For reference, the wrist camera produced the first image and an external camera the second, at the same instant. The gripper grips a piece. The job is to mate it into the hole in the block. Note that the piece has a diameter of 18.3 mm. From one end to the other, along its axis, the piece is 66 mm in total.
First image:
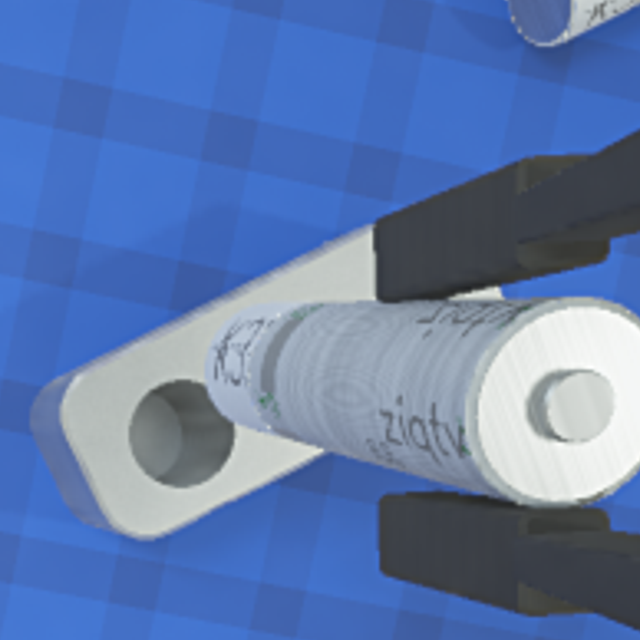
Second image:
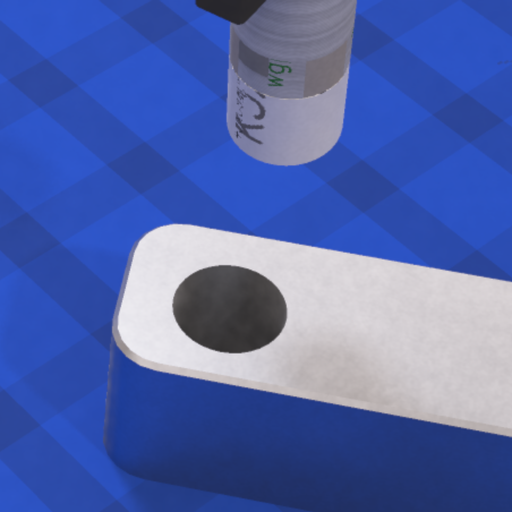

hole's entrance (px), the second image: [229, 308]
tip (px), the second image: [284, 121]
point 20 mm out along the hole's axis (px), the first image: [221, 431]
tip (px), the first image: [265, 366]
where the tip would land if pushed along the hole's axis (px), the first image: [182, 384]
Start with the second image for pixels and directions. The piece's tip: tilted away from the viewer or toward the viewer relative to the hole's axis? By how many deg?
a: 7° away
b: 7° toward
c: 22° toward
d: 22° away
a
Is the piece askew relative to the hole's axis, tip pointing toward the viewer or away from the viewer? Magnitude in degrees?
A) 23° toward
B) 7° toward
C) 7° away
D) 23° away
C
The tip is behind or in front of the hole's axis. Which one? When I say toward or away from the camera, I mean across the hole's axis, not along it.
behind
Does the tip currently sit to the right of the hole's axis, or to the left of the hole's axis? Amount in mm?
right, 4.1 mm
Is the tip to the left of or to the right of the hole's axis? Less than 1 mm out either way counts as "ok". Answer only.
right
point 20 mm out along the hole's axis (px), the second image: [241, 229]
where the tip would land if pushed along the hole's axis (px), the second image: [259, 277]
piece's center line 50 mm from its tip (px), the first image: [468, 392]
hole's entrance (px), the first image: [182, 433]
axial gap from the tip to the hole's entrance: 37.8 mm
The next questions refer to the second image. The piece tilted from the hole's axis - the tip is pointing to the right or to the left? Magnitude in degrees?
right, 3°
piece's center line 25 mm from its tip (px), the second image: [292, 15]
